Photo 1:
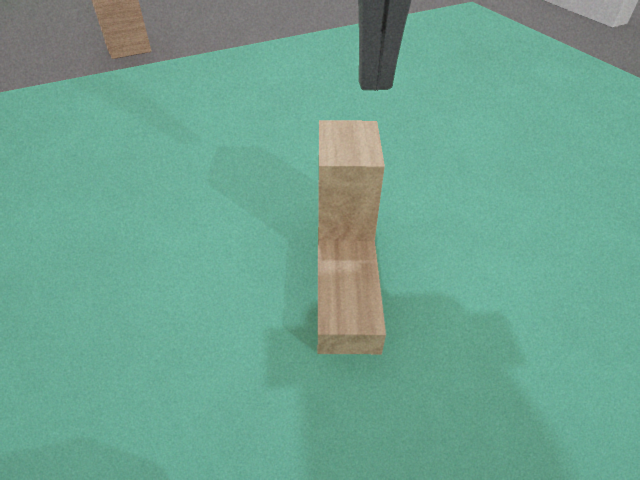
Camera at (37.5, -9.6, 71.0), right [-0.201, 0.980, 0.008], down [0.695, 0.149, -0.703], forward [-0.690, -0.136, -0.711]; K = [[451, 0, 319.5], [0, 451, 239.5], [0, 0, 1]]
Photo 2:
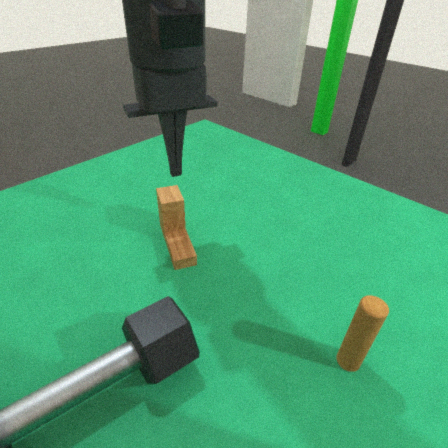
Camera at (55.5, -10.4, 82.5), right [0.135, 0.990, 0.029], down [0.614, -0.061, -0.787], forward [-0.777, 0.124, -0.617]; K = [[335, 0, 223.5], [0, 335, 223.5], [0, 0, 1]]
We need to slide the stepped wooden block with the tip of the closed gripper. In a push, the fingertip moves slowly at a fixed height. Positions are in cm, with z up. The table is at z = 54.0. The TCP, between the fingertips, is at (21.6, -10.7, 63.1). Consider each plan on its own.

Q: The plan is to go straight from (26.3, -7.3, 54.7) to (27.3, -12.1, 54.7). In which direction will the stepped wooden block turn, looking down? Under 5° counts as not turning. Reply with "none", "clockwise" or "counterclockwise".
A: clockwise

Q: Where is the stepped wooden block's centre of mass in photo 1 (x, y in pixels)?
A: (346, 219)

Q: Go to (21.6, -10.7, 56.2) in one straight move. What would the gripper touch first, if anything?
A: The stepped wooden block

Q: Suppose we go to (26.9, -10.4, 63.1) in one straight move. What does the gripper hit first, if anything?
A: Nothing

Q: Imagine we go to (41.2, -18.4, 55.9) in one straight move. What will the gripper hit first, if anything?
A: The dumbbell

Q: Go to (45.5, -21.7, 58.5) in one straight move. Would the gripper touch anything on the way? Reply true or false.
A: false
